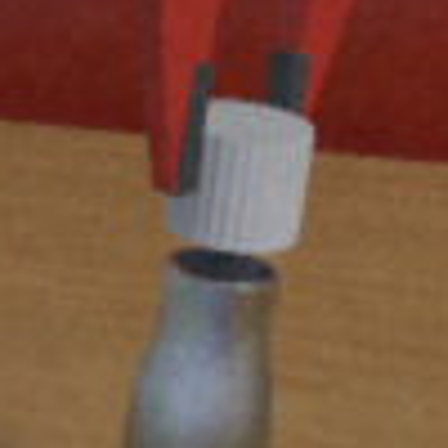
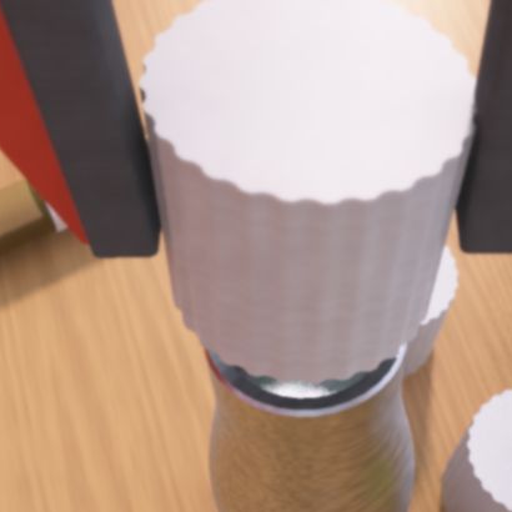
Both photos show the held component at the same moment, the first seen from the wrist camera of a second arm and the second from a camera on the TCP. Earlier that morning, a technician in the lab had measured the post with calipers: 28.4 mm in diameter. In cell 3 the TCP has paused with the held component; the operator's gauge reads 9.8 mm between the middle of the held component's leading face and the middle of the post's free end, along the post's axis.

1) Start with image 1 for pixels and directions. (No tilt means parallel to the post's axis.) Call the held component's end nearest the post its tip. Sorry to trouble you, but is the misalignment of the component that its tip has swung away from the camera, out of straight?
Yes
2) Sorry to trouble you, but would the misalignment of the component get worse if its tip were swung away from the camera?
Yes
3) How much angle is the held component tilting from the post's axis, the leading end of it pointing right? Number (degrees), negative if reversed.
1
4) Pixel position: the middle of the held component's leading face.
[230, 227]
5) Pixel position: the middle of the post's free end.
[224, 264]
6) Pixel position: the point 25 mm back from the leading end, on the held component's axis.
[244, 129]
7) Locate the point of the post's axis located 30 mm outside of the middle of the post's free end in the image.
[242, 147]
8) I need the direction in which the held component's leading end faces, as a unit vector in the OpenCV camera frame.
[-0.12, 0.94, 0.33]
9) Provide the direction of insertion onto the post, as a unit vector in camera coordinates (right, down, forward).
[-0.14, 0.96, 0.26]
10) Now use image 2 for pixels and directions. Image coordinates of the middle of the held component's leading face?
[302, 277]
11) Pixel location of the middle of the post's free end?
[305, 326]
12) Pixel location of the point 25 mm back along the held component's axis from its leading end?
[311, 101]
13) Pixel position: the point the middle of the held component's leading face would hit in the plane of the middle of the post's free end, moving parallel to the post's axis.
[304, 326]
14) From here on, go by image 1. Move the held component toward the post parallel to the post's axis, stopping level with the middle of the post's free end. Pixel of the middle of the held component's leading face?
[224, 264]
